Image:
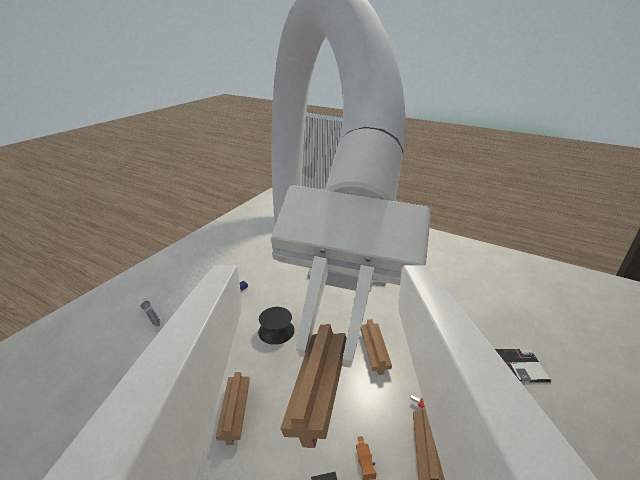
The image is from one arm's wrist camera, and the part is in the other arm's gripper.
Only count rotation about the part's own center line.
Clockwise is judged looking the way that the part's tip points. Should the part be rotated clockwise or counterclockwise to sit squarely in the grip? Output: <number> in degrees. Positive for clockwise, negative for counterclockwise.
-19.4

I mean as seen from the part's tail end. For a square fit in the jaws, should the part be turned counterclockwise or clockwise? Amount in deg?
counterclockwise, 19.4°

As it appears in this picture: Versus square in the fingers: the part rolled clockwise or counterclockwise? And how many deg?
counterclockwise, 19.4°
